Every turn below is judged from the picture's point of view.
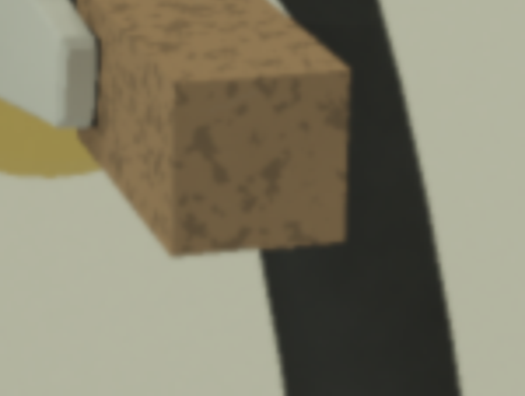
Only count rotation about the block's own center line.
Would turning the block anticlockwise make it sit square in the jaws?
no
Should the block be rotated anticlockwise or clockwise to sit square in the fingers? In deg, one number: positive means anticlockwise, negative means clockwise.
-4
